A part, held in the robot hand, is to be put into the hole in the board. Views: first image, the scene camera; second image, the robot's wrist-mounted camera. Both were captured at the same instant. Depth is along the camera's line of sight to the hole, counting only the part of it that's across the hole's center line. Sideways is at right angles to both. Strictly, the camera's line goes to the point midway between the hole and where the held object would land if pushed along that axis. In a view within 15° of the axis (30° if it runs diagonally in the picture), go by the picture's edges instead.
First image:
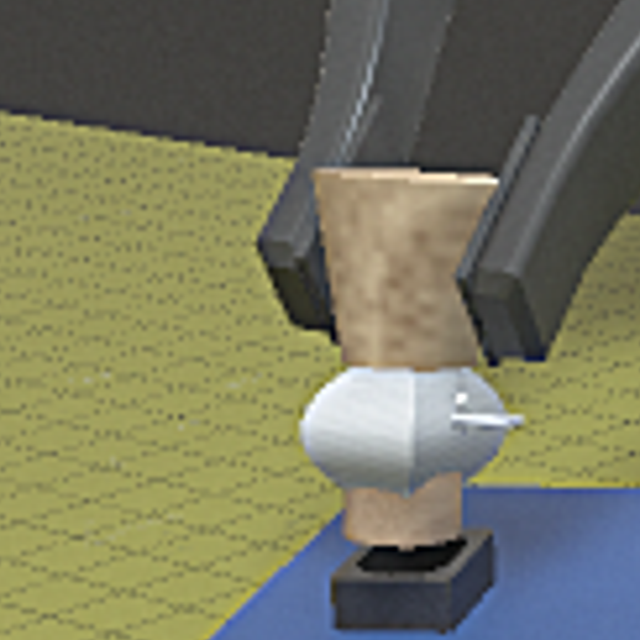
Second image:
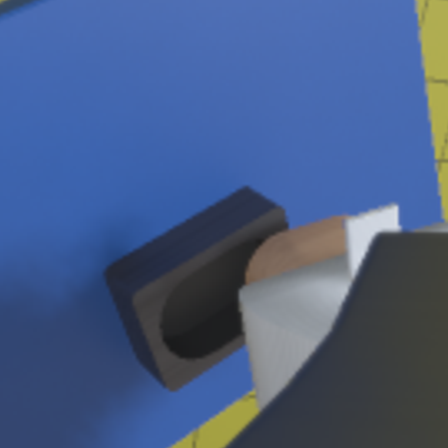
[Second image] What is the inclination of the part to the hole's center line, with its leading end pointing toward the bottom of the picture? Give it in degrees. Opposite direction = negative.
-8
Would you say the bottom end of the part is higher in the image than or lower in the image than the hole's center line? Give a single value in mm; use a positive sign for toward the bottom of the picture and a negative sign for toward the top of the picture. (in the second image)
-9.6
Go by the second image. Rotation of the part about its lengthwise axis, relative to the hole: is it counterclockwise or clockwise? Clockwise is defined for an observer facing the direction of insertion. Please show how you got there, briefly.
Across its leading end, its midline runs from (247, 285) to (373, 244)
Matched to the hole, that would run from (249, 294) to (372, 235)
So it's rolled about 9° clockwise
So: Clockwise
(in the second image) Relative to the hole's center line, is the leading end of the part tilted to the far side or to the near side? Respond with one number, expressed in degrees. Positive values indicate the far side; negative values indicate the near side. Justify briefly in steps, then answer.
Leading end at (312, 264)
10 mm back along its center line: (352, 302)
If it were straight, that would be at (366, 298)
The difference has a component of 8.8 px to the near side
At about 5.6 px/mm, that's 8.8 / 5.6 = 1.6 mm
Its tail end leans asin(1.6 / 10) = 9° that way, so its leading end points to the far side
So: 9
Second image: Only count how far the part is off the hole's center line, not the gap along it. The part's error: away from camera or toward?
Away from the camera.
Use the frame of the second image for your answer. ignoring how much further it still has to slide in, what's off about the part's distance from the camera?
it's too far
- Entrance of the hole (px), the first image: (412, 552)
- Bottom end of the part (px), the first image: (401, 538)
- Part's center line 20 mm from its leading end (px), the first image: (409, 382)
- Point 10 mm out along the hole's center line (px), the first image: (407, 480)
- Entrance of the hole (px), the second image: (225, 300)
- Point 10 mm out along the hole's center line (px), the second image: (274, 336)
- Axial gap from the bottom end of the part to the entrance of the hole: 5.3 mm
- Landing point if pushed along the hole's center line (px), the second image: (285, 248)
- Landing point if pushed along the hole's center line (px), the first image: (404, 577)
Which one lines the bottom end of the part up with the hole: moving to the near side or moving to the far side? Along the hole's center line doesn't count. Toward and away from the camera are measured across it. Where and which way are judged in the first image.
Far side
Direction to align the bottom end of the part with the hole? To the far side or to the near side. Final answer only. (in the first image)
Far side
